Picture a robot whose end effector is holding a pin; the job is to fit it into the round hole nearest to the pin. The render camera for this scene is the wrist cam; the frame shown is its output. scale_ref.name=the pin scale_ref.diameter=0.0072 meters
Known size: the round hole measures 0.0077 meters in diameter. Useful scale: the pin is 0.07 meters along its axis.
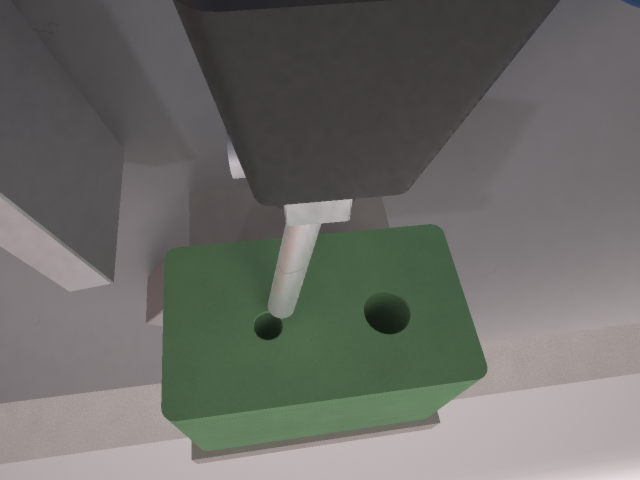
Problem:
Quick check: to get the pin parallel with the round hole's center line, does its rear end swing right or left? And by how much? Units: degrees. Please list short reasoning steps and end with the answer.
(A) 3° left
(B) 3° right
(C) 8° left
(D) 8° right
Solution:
Tip at [281, 306]
30 mm back along its center line: [299, 238]
If it were straight, that would be at [280, 251]
The difference has a component of 20.0 px right
At about 4.64 px/mm, that's 20.0 / 4.64 = 4.3 mm
Its rear end leans asin(4.3 / 30) = 8° that way, so its tip points left
Answer: C
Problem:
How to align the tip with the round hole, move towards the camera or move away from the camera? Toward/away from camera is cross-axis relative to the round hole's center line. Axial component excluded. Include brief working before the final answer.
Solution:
Tip at [281, 306], round hole at [268, 325]
Gap along the axis ≈ 2.9 mm
Pushed straight in, it lands at [281, 310]
Its miss has a component of 14.4 px away from the camera
Scale that way ≈ 3.49 px/mm
Offset = 14.4 / 3.49 = 4.1 mm
Answer: Towards
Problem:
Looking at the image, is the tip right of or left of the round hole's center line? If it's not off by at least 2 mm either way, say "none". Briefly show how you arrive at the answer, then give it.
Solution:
Tip at [281, 306], round hole at [268, 325]
Gap along the axis ≈ 2.9 mm
Pushed straight in, it lands at [281, 310]
Its miss has a component of 13.8 px right
Scale that way ≈ 3.72 px/mm
Offset = 13.8 / 3.72 = 3.7 mm
Answer: Right
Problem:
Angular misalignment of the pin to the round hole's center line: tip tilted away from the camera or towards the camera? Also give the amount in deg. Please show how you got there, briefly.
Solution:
If it were straight, the pin would be seen about 23° from end-on
It's seen about 30° from end-on
Its rear end leans 30 - 23 = 7° away from the camera, so its tip points towards the camera
Answer: 7° towards
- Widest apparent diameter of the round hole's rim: 29 px
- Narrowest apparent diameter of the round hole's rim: 27 px
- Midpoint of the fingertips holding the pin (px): [310, 159]
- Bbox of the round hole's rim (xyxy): [253, 312, 282, 339]
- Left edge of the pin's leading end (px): [267, 306]
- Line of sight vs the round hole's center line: 21°
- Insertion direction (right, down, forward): [-0.06, 0.51, 0.86]
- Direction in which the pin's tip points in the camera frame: [-0.20, 0.60, 0.77]
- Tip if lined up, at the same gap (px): [267, 321]
